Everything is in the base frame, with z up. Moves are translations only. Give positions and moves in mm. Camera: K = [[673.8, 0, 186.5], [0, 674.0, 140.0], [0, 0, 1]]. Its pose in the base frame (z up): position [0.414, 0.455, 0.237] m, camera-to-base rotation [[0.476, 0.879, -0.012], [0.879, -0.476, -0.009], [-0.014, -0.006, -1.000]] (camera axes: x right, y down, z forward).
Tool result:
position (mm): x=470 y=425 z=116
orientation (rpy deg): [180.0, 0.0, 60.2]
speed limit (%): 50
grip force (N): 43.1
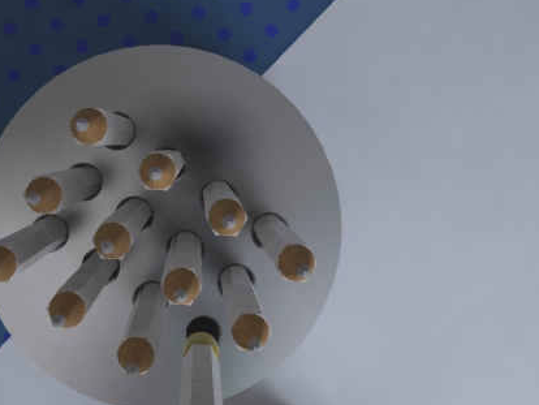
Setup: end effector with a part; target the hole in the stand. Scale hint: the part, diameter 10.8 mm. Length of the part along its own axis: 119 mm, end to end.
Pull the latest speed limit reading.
50%
